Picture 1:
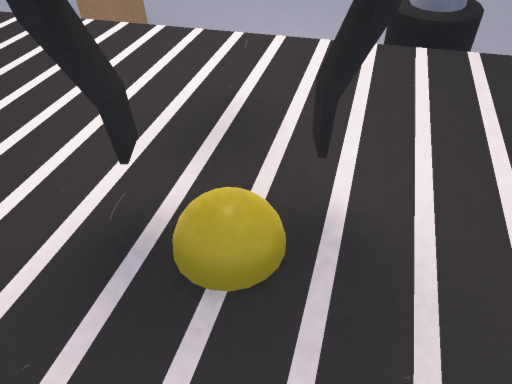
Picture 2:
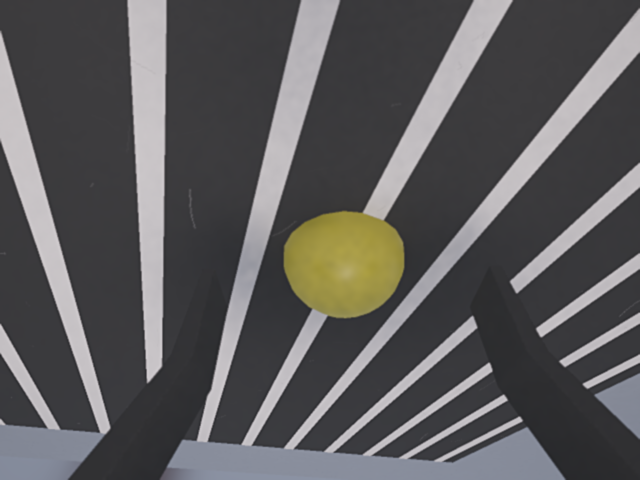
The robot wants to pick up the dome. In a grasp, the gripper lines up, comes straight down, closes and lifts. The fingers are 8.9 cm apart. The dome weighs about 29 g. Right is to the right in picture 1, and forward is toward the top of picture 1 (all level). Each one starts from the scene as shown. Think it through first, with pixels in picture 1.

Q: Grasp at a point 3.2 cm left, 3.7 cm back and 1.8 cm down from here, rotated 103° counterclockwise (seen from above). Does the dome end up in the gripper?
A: Open fingertips: (148, 169) and (158, 314)
Their height above the table: 2.2 cm
Way in: clear.
Between the pads: nothing. They close 0.5 cm to the side of it.
Answer: No

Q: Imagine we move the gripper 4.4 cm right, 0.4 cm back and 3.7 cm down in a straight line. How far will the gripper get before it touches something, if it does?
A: Path of the gripper's tip: (224, 146) to (309, 205)
Height above the table: 4.0 cm to 0.3 cm
After 3.5 cm, a finger hits the dome at (191, 202).
Answer: About 3.5 cm

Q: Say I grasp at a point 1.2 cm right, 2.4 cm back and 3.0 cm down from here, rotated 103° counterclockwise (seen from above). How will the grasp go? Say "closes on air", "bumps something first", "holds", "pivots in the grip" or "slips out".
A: Open fingertips: (231, 169) and (274, 299)
Their height above the table: 1.0 cm
Way in: clear.
The fingers overlap it by 1.9 cm from their tips.
Width at the pads: 5.2 cm
Once gripped, the pads press on it about 20° from head-on.
Weight: about 29 g
Center of mass: (228, 228), 1.1 cm horizontally from the middle of where it's gripped
The pads can hold that.
Answer: holds
